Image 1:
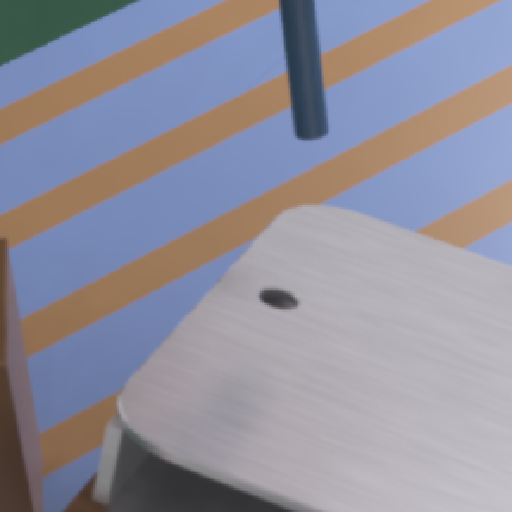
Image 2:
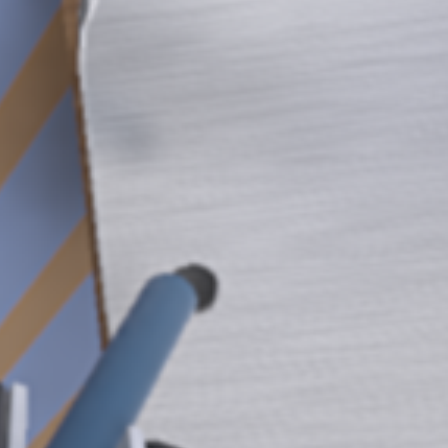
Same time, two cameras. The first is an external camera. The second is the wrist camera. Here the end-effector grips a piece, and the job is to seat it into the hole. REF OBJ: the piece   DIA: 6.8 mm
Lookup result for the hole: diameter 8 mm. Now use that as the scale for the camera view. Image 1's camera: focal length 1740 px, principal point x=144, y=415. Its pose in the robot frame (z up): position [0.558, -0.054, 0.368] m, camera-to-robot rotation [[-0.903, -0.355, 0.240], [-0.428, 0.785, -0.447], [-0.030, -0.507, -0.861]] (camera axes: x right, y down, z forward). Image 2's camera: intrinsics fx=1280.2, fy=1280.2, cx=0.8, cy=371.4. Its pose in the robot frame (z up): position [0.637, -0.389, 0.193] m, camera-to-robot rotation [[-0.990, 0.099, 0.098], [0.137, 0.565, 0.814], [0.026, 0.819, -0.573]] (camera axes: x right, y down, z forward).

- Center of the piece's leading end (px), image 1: x=311, y=134
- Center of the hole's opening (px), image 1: x=278, y=297
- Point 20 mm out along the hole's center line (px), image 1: x=300, y=210
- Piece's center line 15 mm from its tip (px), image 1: x=303, y=61
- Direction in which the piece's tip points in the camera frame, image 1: [0.15, 0.87, 0.47]
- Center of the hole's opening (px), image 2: x=192, y=291
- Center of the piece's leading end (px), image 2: x=169, y=297
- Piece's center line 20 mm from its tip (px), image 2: x=121, y=381
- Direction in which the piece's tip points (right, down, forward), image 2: [0.36, -0.50, 0.79]
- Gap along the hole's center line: 29.9 mm
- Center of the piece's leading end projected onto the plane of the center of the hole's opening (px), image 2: x=153, y=210
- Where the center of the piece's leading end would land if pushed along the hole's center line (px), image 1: x=279, y=265
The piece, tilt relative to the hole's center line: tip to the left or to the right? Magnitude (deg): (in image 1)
19° right
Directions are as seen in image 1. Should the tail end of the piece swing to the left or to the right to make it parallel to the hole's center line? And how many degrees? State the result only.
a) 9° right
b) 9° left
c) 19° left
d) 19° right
d
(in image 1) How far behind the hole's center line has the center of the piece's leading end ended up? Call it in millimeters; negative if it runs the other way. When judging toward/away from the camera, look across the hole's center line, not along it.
13.7
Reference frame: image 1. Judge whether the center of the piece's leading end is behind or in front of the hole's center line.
Behind
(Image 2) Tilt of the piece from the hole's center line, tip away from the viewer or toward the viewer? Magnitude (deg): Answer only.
0°
